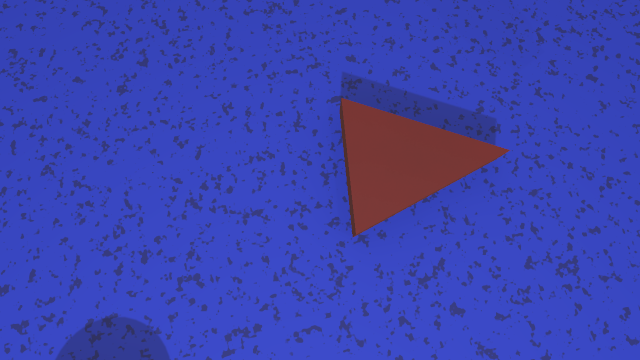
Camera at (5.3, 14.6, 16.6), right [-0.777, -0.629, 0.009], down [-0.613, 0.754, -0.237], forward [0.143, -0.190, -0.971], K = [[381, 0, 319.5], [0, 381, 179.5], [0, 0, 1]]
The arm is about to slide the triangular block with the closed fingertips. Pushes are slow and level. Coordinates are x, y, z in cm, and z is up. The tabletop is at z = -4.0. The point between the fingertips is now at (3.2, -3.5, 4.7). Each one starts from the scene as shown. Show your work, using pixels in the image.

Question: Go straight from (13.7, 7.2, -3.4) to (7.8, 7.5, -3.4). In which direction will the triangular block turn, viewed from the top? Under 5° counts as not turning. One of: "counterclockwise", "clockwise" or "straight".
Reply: Center of mass: (399, 163)
Path: (285, 77) to (363, 140)
Looking along the push, its line passes 0.2 cm right of the center of mass.
The fingertip meets that side 46° from head-on, so it slides along it, and the force ends up left of the center of mass.
That turns it clockwise.
Answer: clockwise

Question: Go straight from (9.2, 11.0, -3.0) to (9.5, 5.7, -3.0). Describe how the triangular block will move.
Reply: Center of mass: (399, 163)
Path: (302, 171) to (360, 97)
Looking along the push, its line passes 3.9 cm left of the center of mass.
Pushing on the left turns it clockwise.
Answer: It slides, and turns clockwise by about 35° (seen from above).

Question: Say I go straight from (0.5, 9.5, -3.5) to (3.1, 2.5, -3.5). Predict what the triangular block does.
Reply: Center of mass: (399, 163)
Path: (450, 253) to (482, 127)
Looking along the push, its line passes 3.9 cm right of the center of mass.
Pushing on the right turns it counterclockwise.
Answer: It slides, and turns counterclockwise by about 35° (seen from above).

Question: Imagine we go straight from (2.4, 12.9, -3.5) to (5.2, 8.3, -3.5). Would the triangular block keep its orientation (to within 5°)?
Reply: Center of mass: (399, 163)
Path: (382, 283) to (392, 181)
Looking along the push, its line passes 0.2 cm left of the center of mass.
The fingertip meets that side 37° from head-on, so it slides along it, and the force ends up left of the center of mass.
That turns it clockwise.
Answer: No.

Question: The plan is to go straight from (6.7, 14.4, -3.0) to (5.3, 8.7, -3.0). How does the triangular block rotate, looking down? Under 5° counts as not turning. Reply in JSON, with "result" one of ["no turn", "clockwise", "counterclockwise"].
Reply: Center of mass: (399, 163)
Path: (298, 252) to (387, 184)
Looking along the push, its line passes 0.5 cm right of the center of mass.
Pushing on the right turns it counterclockwise.
Answer: {"result": "counterclockwise"}
